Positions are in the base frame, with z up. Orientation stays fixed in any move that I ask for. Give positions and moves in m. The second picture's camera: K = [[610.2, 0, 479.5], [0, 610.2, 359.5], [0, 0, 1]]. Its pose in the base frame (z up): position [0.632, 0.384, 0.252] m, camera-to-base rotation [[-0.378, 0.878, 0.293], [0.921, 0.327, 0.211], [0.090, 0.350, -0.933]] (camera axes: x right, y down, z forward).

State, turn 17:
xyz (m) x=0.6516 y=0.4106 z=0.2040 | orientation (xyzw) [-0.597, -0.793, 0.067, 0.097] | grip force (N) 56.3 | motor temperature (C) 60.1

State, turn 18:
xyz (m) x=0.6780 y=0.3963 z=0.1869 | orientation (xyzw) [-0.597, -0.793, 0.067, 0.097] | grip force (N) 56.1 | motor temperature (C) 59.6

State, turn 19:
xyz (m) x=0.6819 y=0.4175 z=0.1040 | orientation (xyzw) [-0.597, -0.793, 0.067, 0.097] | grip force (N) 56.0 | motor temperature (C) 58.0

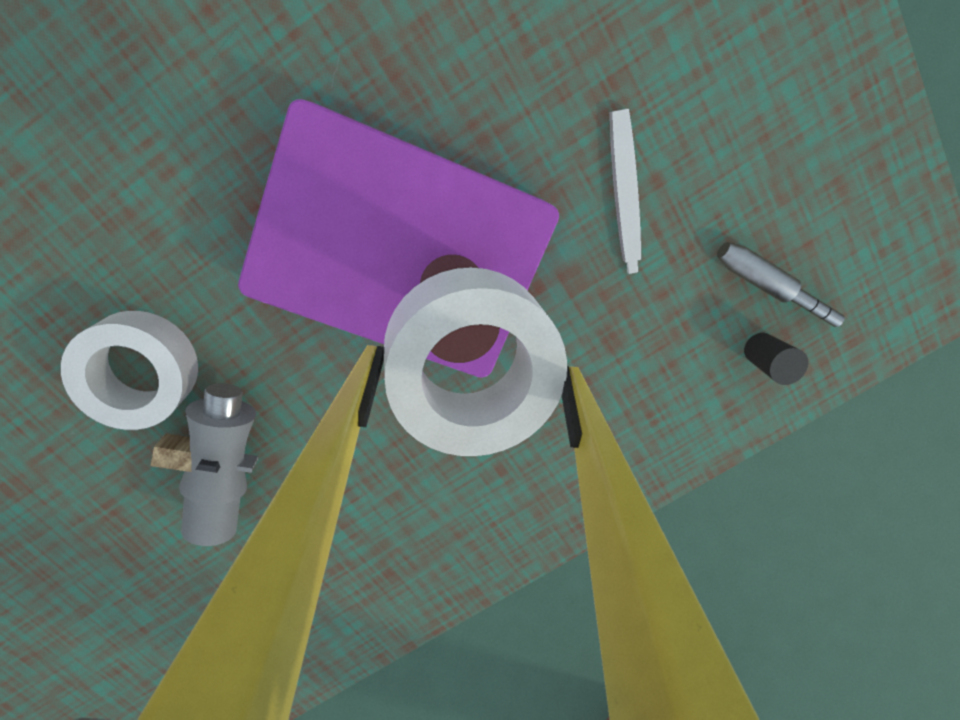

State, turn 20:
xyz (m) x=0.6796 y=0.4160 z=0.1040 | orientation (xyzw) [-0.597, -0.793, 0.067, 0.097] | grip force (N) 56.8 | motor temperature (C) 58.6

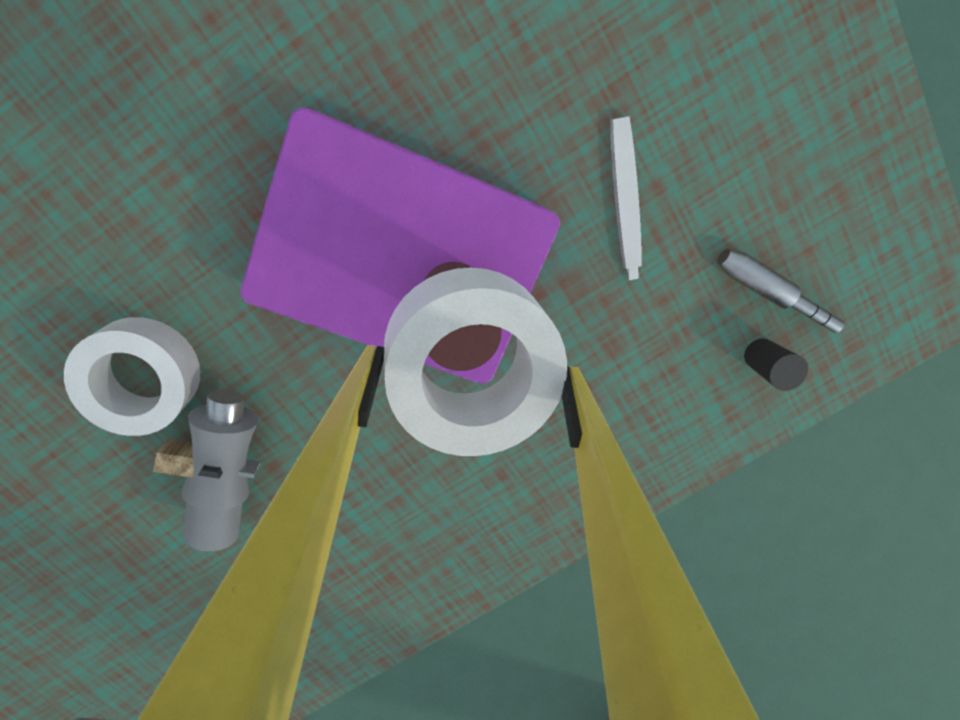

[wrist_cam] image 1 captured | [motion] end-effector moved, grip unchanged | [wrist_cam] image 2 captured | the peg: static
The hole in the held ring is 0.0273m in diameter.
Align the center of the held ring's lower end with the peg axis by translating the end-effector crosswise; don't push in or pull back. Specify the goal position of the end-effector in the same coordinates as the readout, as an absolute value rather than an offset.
x=0.6836 y=0.4177 z=0.1040

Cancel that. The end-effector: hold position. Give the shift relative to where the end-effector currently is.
x=0.0000 y=0.0000 z=0.0000

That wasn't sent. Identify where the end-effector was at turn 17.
x=0.6516 y=0.4106 z=0.2040
